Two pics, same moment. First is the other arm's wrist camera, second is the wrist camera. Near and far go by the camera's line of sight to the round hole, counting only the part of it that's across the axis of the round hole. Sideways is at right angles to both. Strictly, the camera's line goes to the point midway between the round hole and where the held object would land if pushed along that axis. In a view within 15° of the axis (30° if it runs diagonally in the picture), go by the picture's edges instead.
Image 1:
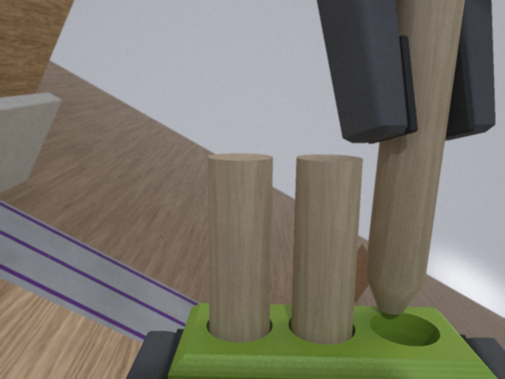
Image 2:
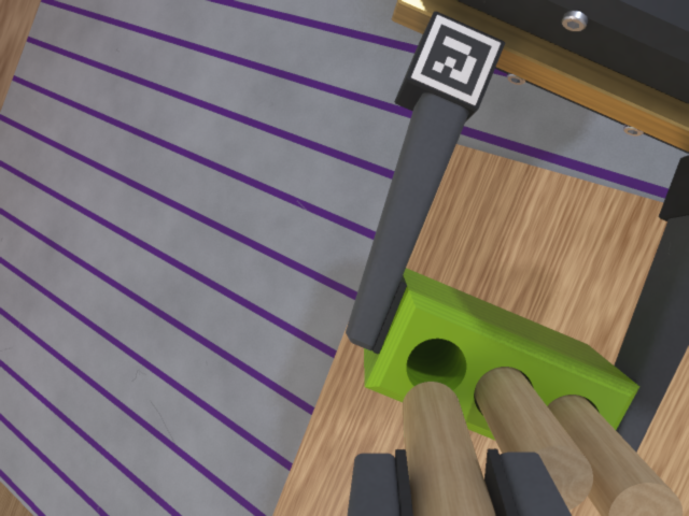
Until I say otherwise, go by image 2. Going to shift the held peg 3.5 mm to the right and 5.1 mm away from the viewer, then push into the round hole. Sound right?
No. That move goes the wrong way. Tilt the held peg's rear end 2 degrees to the right, pivoting on its leading end. Shift the held peg 3.5 mm to the right and 5.1 mm toward the viewer. Then push it straight in.
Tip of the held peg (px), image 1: (390, 308)
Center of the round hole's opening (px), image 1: (404, 327)
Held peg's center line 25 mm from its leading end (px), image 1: (405, 186)
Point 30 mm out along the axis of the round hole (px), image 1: (417, 169)
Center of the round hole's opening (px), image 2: (436, 367)
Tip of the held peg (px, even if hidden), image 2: (428, 395)
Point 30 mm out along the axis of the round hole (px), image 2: (462, 436)
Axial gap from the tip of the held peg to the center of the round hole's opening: 0.8 mm
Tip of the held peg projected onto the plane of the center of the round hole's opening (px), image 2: (427, 393)
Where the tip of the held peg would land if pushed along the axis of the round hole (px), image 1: (390, 312)
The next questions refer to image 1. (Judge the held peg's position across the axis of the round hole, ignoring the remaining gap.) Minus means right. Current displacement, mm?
2.8 mm
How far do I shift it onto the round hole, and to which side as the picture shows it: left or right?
2.8 mm to the right
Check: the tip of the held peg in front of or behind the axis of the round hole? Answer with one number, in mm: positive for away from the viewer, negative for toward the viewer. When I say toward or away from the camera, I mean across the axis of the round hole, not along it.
5.5
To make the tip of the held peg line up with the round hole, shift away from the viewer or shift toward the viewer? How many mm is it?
5.5 mm toward
